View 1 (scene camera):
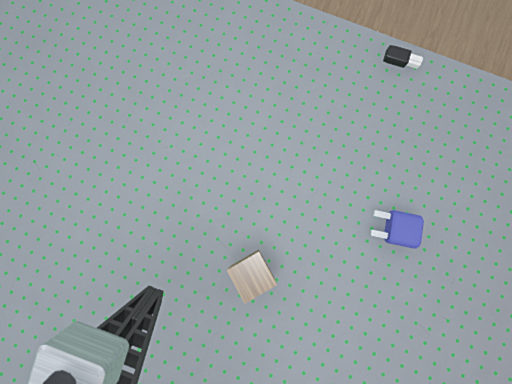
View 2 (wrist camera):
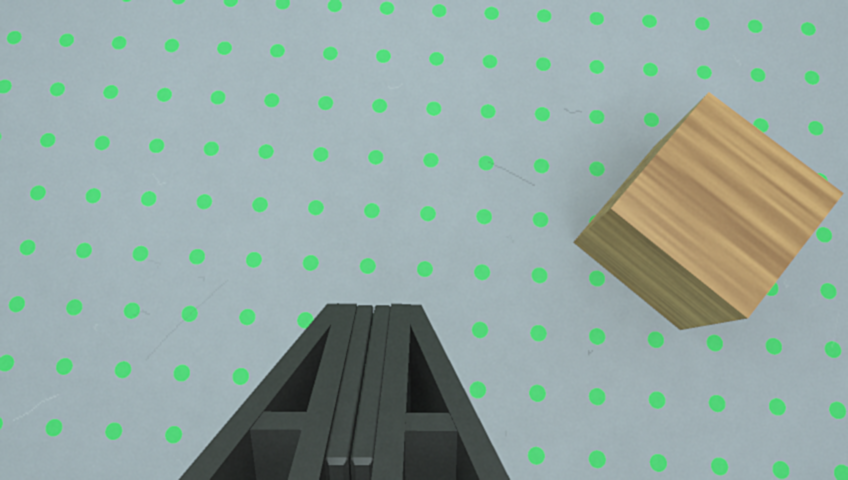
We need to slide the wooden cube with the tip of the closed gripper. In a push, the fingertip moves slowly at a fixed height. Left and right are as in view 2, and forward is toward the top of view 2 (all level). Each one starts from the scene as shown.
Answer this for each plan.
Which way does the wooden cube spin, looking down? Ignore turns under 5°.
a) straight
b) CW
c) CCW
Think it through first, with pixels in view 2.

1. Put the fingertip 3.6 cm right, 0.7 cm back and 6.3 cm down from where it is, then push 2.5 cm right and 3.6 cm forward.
Center of mass: (693, 220)
Path: (543, 388) to (635, 243)
Looking along the push, its line passes 0.8 cm left of the center of mass.
Pushing on the left turns it clockwise.
Answer: b

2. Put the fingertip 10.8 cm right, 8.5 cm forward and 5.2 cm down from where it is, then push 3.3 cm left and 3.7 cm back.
Center of mass: (693, 220)
Path: (813, 22) to (699, 160)
Looking along the push, its line passes 0.9 cm right of the center of mass.
Pushing on the right turns it counterclockwise.
Answer: c

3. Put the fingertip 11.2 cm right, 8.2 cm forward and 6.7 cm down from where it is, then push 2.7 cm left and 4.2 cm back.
Center of mass: (693, 220)
Path: (800, 61) to (716, 208)
Looking along the push, its line passes 0.6 cm left of the center of mass.
Pushing on the left turns it clockwise.
Answer: b
